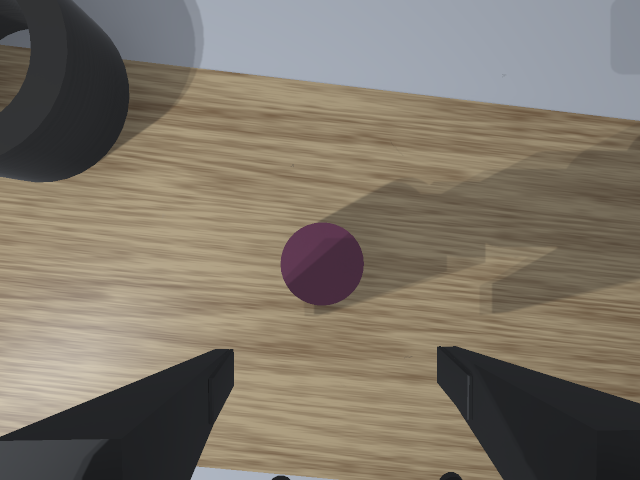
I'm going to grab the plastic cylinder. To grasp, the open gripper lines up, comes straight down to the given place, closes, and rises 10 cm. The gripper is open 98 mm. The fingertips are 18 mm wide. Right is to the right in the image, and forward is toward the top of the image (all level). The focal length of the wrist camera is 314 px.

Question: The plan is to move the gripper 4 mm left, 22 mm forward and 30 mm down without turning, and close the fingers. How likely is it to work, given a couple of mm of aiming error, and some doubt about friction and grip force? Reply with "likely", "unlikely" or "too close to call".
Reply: unlikely
